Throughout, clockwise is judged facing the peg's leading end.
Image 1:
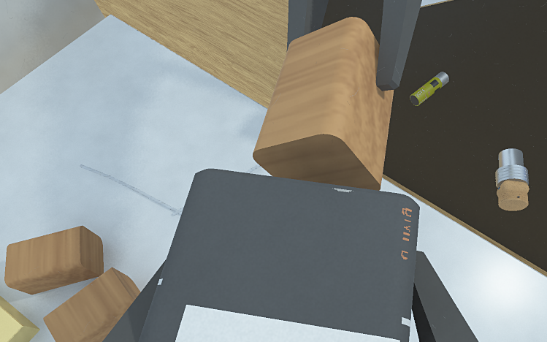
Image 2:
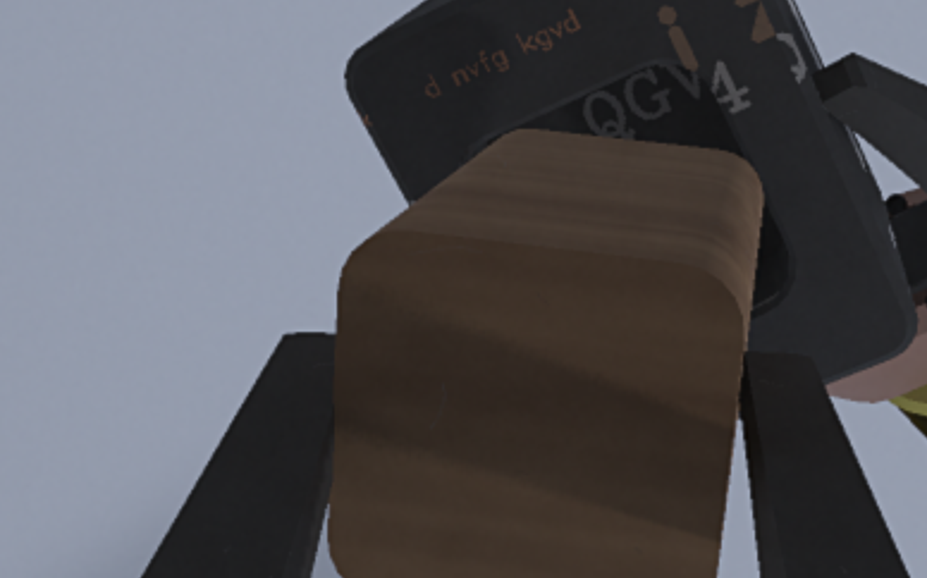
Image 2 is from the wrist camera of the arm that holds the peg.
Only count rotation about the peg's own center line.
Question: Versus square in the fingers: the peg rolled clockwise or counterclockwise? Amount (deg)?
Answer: counterclockwise, 2°
